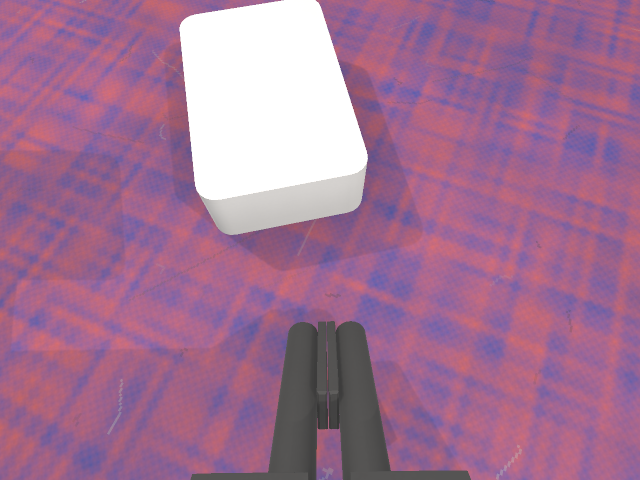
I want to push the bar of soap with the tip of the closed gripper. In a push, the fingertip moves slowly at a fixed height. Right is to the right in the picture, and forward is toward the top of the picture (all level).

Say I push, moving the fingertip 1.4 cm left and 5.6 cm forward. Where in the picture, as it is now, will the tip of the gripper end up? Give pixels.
(284, 172)

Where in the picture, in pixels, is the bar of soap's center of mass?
(269, 110)

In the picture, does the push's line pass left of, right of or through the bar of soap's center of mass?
Through it

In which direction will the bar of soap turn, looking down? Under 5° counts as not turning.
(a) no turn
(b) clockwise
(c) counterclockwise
a
